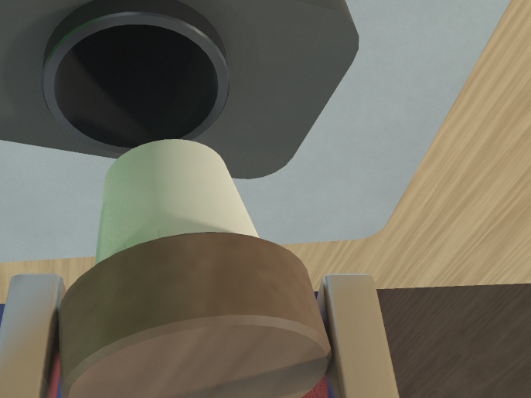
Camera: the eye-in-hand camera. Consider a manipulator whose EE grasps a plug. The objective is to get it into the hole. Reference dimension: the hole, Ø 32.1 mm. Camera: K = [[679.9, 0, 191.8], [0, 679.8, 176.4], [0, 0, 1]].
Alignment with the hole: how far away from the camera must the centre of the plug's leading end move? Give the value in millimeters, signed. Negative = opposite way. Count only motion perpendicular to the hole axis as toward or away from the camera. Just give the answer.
-14.3

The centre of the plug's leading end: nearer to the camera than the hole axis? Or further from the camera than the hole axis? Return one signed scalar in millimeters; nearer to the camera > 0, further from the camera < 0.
-14.3

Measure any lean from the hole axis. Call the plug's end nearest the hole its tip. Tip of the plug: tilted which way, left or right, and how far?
4° to the left

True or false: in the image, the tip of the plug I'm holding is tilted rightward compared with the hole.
False

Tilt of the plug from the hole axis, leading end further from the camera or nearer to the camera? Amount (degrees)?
Nearer, 1 degree

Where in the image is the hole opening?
[137, 91]

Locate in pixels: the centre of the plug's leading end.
[165, 181]

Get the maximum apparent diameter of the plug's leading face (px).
123 px

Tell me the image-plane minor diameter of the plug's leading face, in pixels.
78 px

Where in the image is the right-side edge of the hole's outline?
[218, 88]

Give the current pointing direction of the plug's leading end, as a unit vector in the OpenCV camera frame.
[-0.15, -0.76, 0.63]

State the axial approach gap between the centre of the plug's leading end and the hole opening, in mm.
11.4 mm

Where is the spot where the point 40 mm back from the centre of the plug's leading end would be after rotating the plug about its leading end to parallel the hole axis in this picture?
[177, 367]

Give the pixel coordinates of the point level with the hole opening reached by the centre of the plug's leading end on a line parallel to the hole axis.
[163, 141]
